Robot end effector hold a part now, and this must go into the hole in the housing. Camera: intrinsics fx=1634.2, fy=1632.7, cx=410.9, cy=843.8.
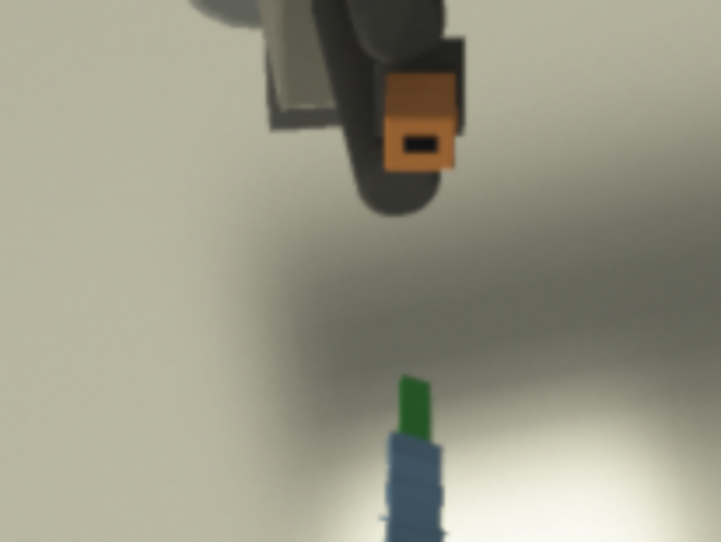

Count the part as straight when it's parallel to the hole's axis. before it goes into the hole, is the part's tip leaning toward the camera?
yes
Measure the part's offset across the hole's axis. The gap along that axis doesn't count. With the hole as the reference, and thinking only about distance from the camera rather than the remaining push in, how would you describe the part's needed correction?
Closer to the camera
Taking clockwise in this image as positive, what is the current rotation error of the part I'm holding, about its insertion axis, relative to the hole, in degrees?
+20°
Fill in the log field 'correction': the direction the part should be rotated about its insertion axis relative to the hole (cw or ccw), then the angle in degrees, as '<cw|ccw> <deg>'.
ccw 20
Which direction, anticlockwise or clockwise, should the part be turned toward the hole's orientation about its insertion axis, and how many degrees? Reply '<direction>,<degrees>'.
anticlockwise,20
